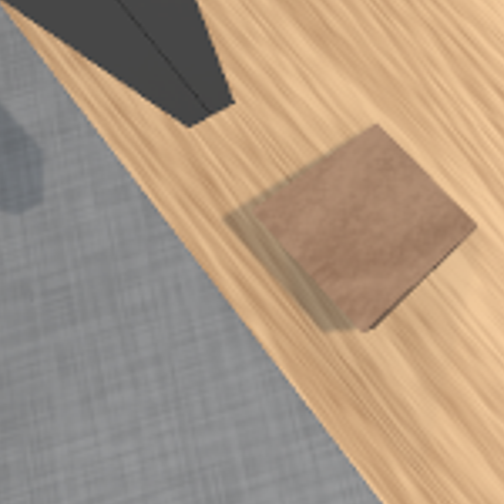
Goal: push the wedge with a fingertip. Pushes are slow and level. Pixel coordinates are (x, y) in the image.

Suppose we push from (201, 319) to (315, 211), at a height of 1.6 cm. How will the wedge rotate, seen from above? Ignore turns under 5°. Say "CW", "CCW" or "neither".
CW
